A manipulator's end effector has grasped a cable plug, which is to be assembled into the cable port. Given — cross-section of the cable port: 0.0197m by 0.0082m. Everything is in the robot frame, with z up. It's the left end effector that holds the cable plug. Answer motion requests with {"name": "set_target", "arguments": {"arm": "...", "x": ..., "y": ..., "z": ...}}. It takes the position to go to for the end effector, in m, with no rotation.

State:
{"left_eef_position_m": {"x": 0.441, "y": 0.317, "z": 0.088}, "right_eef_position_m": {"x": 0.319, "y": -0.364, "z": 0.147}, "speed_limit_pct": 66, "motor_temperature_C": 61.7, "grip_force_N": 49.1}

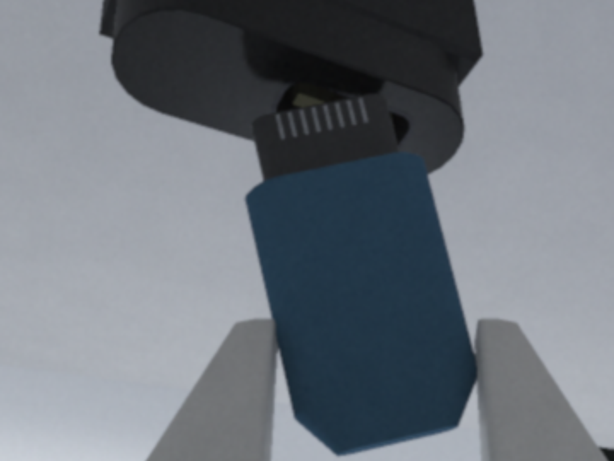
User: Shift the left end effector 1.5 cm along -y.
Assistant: {"name": "set_target", "arguments": {"arm": "left", "x": 0.441, "y": 0.302, "z": 0.088}}
